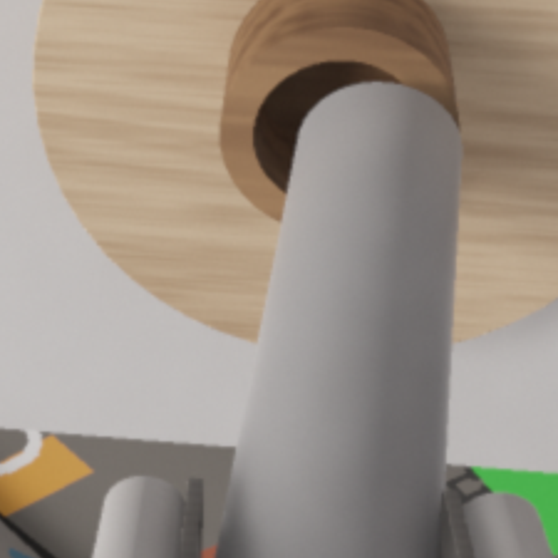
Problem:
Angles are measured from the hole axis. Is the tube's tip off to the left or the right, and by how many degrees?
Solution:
The right, 6°

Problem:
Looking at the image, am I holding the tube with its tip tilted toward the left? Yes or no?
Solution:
No

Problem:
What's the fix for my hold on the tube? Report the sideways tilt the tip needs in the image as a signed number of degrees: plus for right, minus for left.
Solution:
-6°

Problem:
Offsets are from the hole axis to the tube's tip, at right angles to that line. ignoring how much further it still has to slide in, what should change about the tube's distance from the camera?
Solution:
make it closer

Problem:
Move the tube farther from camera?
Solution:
No

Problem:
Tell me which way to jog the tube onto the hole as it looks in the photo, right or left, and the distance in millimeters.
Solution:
Left, 5.5 millimeters

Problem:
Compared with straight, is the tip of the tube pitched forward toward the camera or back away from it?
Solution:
The tip is pitched forward toward the camera.

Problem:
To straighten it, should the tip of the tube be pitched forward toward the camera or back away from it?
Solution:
The tip should be pitched back away from the camera.

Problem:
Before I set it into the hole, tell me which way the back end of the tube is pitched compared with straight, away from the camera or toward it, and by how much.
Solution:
Away from the camera by 5°
